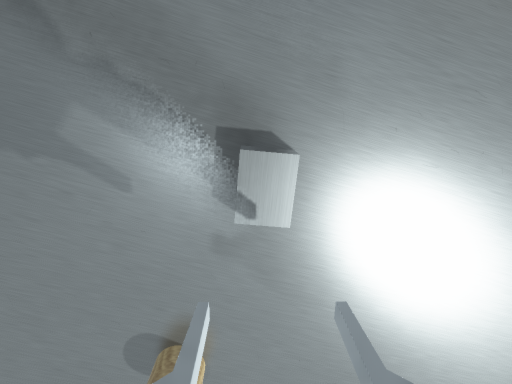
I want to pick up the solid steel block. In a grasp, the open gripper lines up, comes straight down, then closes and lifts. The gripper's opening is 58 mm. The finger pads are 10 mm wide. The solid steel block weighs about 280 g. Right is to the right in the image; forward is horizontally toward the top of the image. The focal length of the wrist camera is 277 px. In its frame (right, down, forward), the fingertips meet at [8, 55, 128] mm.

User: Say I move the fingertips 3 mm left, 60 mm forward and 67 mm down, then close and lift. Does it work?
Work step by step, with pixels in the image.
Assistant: Open fingertips: [215, 158] and [306, 159]
Their height above the table: 9 mm
Way in: clear.
The fingers overlap it by 12 mm from their tips.
Width at the pads: 34 mm
Once gripped, the pads press on it head-on.
Weight: about 280 g
Center of mass: [265, 185], 18 mm horizontally from the middle of where it's gripped
The pads can hold that.
Answer: Yes.
